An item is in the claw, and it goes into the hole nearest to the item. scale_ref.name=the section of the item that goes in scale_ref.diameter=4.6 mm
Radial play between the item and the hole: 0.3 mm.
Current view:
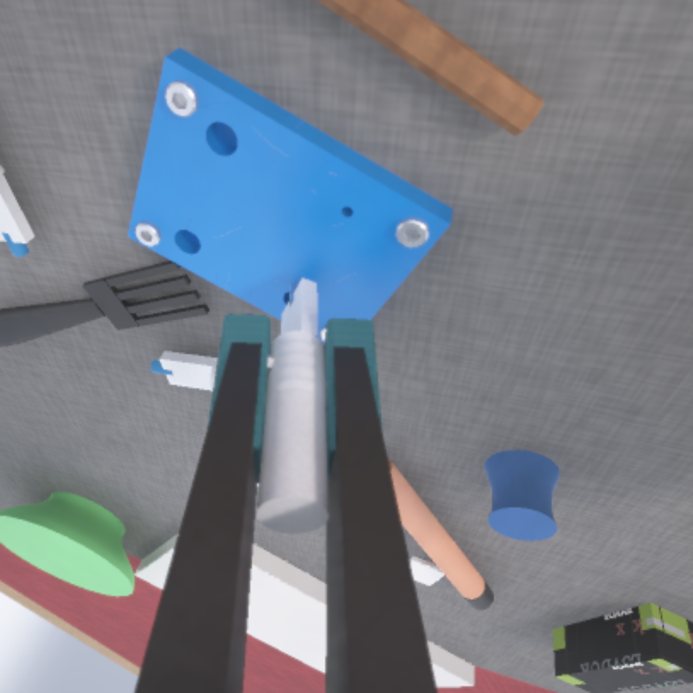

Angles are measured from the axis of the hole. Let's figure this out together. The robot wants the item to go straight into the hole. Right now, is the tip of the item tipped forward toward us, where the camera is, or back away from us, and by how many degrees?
Back away from us, 8 degrees.
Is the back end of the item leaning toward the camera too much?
Yes
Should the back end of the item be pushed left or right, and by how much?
Left, 14°
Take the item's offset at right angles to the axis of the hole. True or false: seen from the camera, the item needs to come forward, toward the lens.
False
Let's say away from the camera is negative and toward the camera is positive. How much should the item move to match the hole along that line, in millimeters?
-5.8 mm
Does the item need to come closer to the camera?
No.
